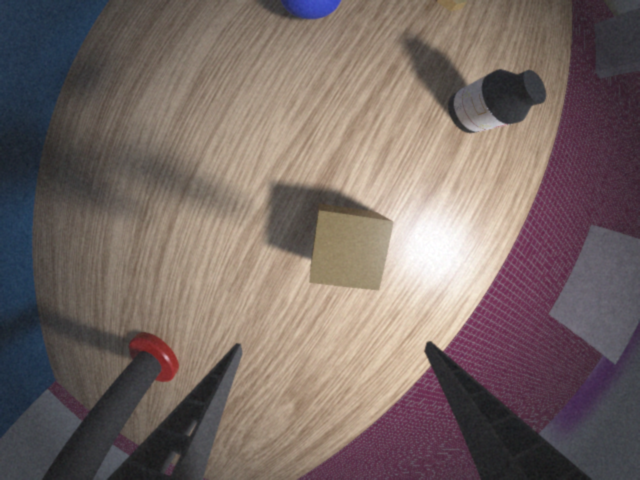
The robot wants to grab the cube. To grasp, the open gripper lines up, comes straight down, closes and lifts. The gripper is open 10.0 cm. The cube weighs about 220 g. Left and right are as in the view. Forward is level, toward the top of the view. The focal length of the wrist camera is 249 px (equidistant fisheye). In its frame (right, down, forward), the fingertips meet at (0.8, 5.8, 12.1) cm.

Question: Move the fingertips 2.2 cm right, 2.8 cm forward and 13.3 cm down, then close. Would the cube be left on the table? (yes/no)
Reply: no
